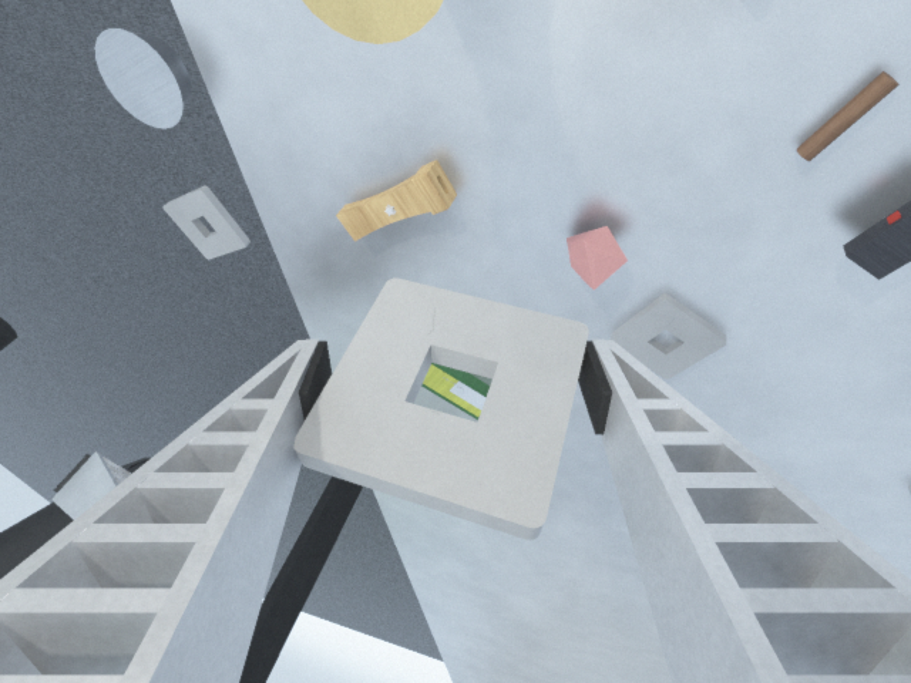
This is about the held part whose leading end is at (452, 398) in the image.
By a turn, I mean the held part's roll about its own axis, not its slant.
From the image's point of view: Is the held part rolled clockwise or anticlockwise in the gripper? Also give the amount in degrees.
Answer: clockwise, 18°
